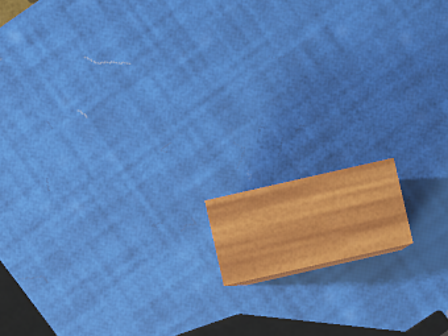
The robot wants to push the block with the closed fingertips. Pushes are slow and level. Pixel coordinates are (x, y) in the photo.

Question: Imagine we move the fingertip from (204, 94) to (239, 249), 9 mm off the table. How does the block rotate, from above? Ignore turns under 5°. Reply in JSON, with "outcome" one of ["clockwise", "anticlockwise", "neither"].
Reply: {"outcome": "anticlockwise"}
